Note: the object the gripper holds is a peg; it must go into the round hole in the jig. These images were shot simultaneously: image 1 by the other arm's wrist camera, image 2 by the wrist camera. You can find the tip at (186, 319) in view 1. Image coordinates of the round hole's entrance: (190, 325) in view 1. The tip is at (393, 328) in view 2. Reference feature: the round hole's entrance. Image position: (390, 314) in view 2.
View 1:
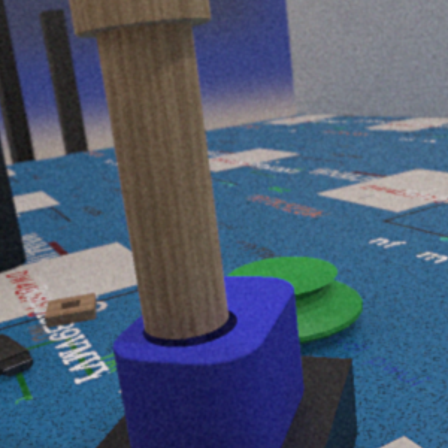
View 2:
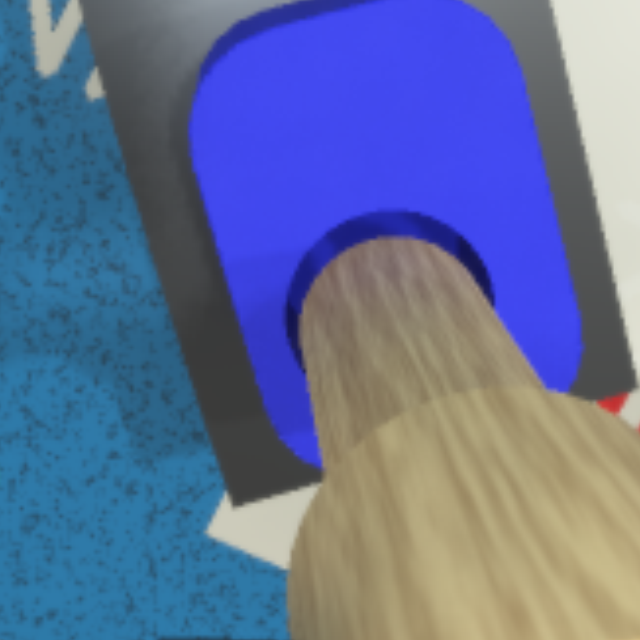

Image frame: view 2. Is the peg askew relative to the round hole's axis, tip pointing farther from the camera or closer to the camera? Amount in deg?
0°
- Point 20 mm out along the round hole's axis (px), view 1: (179, 254)
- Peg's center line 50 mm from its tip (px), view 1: (158, 130)
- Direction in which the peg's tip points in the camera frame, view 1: [0.12, 0.96, 0.25]
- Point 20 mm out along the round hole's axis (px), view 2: (409, 361)
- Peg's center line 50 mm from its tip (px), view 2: (452, 476)
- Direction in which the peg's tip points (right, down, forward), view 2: [-0.23, -0.28, 0.93]
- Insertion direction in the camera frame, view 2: [-0.23, -0.28, 0.93]
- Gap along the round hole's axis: 2.1 mm
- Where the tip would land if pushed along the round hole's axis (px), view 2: (391, 324)
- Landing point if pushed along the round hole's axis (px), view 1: (187, 327)
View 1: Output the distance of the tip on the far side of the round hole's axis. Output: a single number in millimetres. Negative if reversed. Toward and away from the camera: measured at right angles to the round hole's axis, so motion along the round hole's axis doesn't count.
-1.0
